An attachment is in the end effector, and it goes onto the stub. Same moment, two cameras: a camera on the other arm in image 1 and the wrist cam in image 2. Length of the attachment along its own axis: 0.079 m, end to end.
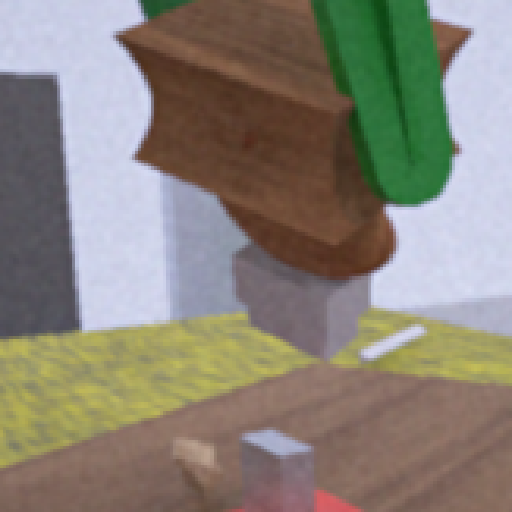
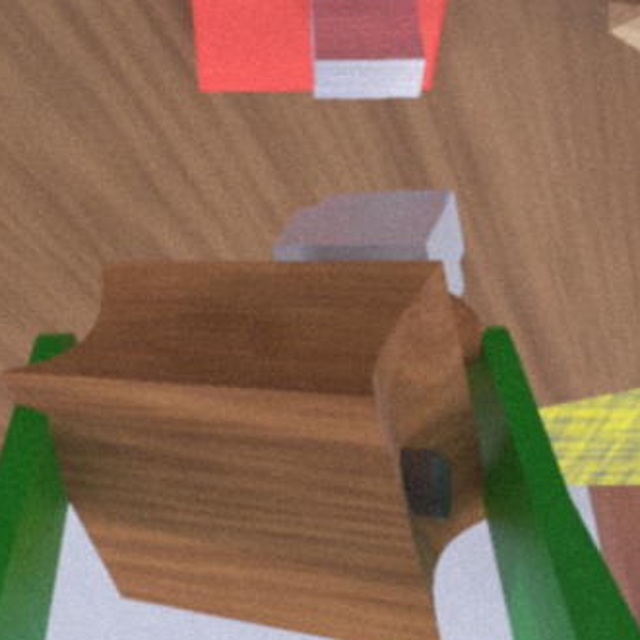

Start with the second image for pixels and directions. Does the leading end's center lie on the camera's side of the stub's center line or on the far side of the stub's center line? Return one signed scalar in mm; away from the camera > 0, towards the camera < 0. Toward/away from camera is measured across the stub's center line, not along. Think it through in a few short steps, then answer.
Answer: The second image: leading end at (394, 222), stub at (368, 79)
The first image: leading end at (303, 330), stub at (275, 442)
Let g be the gap along the axis, d the offset away from the second image's camera, and s the offset to the right in the second image
s ≈ 2.0 mm
In the second image it looks 27.6 mm out along the axis: 0.67 g + 0.75 d - 0.01 s = 27.6
In the first image it looks 29.0 mm out along the axis: 0.96 g + 0.19 d + 0.23 s = 29.0
Solving: g = 27.3 mm, d = 12.5 mm
Answer: 12.5

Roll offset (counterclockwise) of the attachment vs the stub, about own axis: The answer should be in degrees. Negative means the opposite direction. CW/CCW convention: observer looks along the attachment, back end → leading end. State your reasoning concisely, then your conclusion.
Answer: Across its leading end, its midline runs from (334, 224) to (459, 221)
Matched to the stub, that would run from (332, 205) to (459, 240)
So it's rolled about 20° counterclockwise
Answer: 20

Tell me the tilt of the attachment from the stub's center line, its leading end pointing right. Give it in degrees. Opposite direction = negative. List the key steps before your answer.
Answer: Leading end at (394, 222)
50 mm back along its center line: (299, 386)
If it were straight, that would be at (420, 451)
The difference has a component of 111.1 px left
At about 6.11 px/mm, that's 111.1 / 6.11 = 18.2 mm
Its back end leans asin(18.2 / 50) = 21° that way, so its leading end points right
Answer: 21

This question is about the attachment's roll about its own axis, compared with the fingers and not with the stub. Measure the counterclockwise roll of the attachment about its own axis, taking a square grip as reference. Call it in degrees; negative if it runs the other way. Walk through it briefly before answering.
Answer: Across its leading end, its midline runs from (334, 224) to (459, 221)
Square in the fingers, that would run from (332, 208) to (459, 237)
So it's rolled about 16° counterclockwise
Answer: 16

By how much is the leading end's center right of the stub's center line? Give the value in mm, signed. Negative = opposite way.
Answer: 2.0

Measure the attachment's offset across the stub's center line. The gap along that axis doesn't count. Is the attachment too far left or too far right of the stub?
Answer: right

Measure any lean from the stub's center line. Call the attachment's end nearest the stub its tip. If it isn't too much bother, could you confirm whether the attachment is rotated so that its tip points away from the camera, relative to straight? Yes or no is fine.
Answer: Yes

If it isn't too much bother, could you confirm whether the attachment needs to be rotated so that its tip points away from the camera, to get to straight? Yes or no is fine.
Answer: No

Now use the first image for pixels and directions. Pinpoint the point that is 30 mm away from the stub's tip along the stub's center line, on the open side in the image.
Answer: (270, 328)

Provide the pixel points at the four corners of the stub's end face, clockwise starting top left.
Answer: (239, 436), (271, 429), (313, 448), (280, 456)

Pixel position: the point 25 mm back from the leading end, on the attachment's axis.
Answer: (301, 250)

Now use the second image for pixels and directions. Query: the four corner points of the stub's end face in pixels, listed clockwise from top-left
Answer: (315, 60), (425, 59), (419, 97), (314, 98)

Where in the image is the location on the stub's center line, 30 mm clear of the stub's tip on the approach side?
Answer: (380, 190)

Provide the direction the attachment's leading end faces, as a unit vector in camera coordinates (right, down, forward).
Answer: [0.39, -0.62, 0.68]

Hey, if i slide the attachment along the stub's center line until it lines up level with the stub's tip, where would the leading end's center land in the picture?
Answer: (383, 123)

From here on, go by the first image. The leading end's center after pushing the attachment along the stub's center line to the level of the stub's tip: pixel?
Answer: (306, 430)
